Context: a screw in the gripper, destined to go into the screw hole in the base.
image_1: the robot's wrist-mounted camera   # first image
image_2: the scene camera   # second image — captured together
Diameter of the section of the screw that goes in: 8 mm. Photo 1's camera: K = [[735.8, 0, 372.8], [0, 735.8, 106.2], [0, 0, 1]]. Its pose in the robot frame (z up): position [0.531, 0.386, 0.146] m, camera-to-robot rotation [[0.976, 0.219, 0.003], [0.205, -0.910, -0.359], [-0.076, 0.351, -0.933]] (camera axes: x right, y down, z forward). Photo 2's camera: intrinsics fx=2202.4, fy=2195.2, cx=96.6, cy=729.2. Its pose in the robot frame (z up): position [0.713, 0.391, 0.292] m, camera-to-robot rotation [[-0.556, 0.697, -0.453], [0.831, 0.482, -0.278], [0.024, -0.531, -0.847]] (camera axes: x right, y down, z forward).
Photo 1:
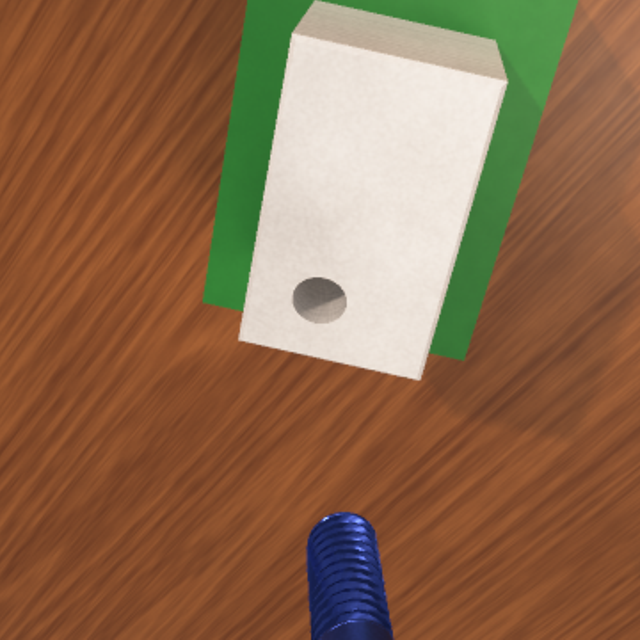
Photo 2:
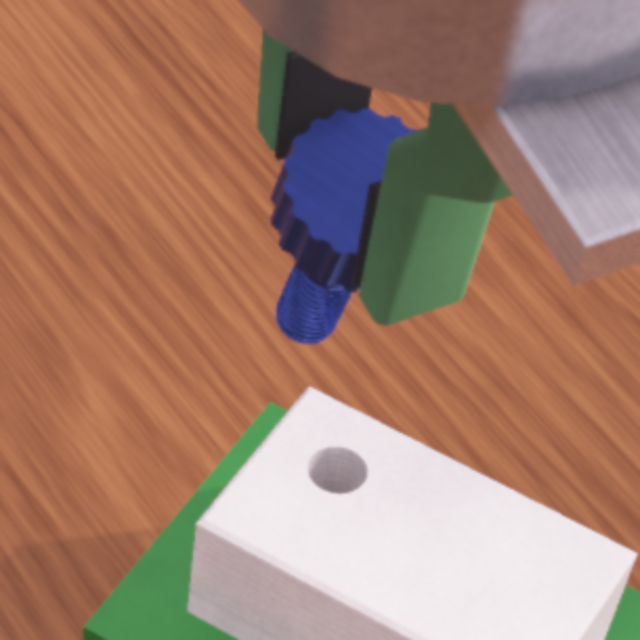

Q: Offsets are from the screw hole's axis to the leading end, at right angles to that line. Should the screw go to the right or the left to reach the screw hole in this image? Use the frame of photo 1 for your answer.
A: The left
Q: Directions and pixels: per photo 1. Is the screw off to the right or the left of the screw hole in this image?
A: The right
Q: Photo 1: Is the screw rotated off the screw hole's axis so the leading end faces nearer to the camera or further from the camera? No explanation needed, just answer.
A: further
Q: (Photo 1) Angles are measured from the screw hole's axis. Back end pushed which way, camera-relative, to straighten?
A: Away from the camera.
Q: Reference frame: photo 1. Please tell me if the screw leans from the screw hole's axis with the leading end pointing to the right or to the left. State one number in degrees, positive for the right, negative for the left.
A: -9
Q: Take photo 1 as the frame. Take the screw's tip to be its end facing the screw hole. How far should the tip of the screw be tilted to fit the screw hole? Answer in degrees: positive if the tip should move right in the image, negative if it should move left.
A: +9°
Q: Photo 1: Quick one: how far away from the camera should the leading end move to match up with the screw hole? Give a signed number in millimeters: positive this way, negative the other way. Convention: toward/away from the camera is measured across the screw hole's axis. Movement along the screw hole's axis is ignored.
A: -4.8
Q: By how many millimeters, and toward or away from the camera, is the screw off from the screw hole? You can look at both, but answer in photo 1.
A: 4.8 mm away from the camera.
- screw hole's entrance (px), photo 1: (319, 300)
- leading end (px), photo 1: (341, 541)
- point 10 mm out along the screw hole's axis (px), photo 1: (309, 342)
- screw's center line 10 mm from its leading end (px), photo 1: (349, 616)
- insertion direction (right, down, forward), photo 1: [0.08, -0.35, 0.93]
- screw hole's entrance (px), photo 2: (337, 470)
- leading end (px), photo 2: (305, 317)
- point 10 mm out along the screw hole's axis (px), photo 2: (346, 423)
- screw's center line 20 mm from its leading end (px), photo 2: (342, 236)
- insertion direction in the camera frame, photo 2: [-0.02, 0.53, 0.85]
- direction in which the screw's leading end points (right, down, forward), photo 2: [-0.13, 0.29, 0.95]
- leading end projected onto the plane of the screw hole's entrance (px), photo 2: (278, 495)
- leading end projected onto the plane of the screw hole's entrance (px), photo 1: (367, 335)
